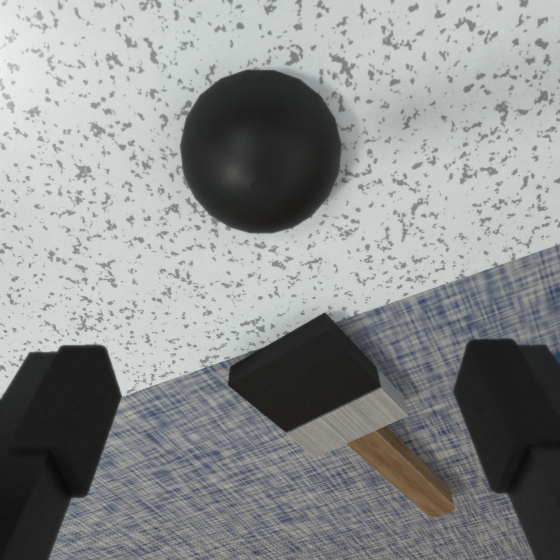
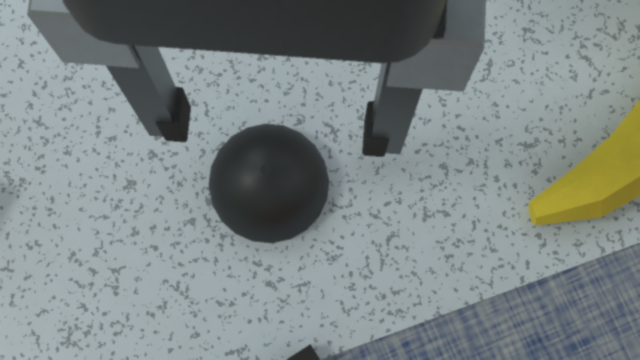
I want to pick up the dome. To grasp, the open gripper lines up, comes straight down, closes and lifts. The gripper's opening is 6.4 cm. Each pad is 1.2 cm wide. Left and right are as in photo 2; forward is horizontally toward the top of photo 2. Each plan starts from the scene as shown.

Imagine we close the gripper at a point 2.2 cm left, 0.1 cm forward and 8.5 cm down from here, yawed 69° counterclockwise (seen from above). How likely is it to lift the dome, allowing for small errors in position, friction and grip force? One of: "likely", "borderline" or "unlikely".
unlikely

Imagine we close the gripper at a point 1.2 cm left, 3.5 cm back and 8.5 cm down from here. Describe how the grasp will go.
The fingers miss it, and close on air.

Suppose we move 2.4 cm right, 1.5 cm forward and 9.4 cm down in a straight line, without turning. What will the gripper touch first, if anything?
The dome
